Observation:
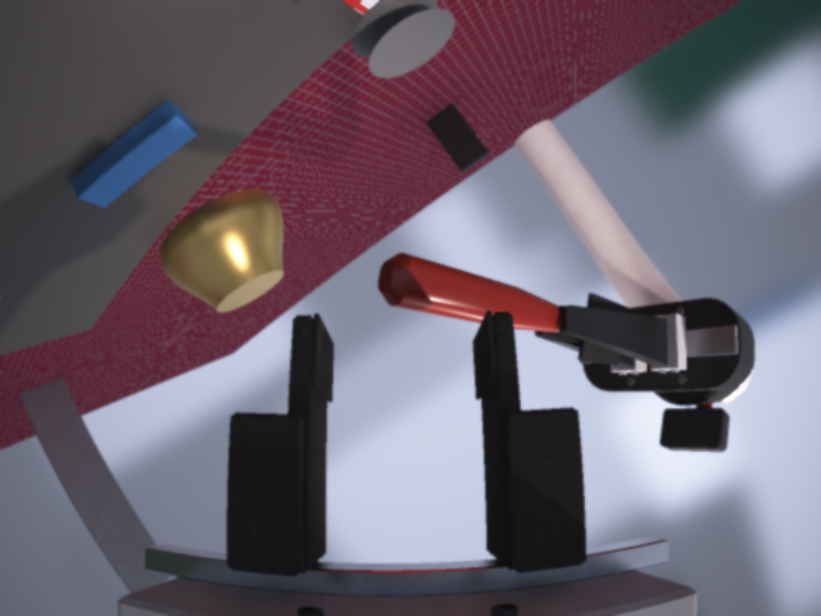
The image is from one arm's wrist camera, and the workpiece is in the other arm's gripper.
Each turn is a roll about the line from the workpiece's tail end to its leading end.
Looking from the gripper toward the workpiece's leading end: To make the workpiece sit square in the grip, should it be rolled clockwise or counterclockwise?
clockwise
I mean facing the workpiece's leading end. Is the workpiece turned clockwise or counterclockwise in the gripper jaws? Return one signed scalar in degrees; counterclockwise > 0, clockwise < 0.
-12.1
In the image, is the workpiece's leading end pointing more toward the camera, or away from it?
toward
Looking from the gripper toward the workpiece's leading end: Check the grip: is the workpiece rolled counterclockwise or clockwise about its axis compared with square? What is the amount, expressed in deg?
counterclockwise, 12.1°
